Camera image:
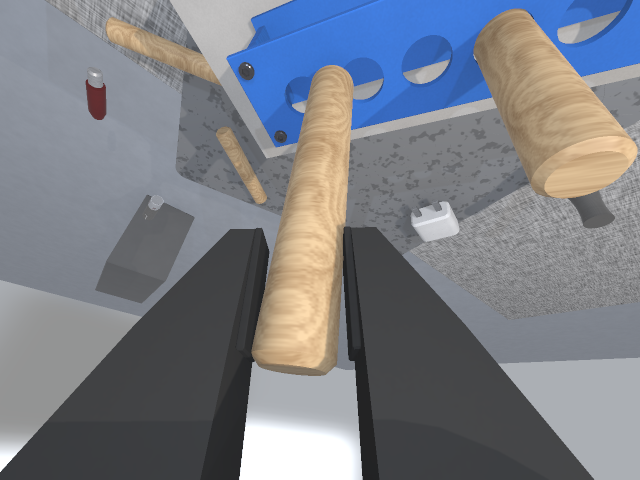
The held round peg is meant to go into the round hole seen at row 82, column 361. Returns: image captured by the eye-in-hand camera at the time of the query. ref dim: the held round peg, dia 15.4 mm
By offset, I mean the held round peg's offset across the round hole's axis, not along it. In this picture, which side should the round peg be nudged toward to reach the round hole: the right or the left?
It should be nudged toward the right.
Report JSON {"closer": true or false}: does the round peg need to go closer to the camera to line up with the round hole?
{"closer": true}
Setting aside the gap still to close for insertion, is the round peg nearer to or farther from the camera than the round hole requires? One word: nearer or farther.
farther
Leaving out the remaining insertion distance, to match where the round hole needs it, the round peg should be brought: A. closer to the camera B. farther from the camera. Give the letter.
A
